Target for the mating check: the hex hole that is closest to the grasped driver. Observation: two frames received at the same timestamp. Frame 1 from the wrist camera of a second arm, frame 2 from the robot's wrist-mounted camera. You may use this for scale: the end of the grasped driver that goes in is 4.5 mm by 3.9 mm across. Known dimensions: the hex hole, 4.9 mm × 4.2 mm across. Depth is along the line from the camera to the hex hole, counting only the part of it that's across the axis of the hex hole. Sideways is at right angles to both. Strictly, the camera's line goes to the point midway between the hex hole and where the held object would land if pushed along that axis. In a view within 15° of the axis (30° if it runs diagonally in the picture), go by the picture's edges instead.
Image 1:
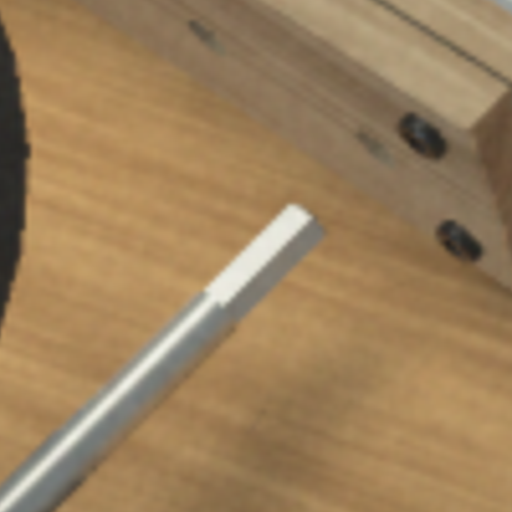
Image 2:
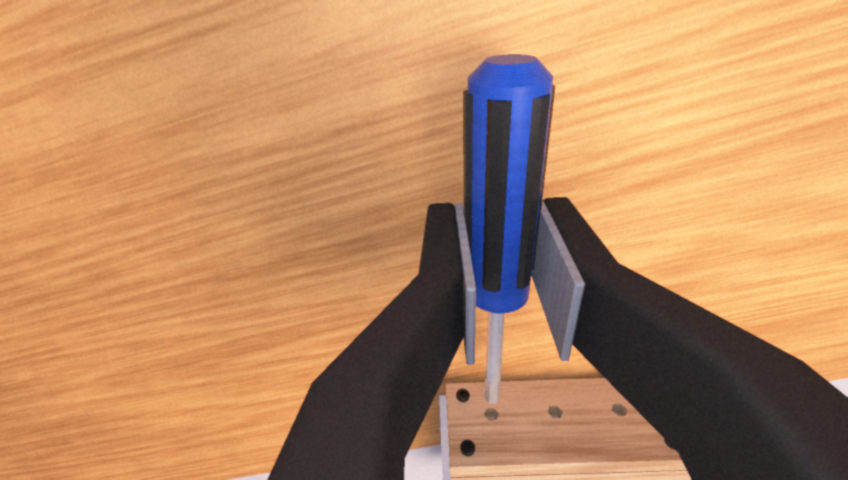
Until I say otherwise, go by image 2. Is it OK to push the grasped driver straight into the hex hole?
Yes. It's lined up and straight, so slide it straight in.
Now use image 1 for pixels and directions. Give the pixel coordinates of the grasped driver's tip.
(309, 219)
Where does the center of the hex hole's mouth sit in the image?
(376, 149)
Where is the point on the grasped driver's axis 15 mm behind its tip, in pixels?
(171, 355)
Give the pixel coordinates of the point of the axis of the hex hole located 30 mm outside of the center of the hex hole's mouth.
(101, 422)
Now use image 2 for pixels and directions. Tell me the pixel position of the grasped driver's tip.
(491, 398)
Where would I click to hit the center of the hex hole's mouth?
(491, 414)
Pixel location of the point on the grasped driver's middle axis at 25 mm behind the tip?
(495, 341)
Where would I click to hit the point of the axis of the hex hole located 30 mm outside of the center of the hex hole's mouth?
(495, 349)
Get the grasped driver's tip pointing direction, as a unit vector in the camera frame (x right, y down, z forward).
[0.06, 0.83, 0.56]
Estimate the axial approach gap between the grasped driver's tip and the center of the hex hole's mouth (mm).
8.0
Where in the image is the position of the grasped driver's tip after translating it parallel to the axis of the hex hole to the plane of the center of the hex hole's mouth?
(490, 414)
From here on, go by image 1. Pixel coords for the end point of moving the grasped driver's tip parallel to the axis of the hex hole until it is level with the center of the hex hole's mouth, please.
(378, 150)
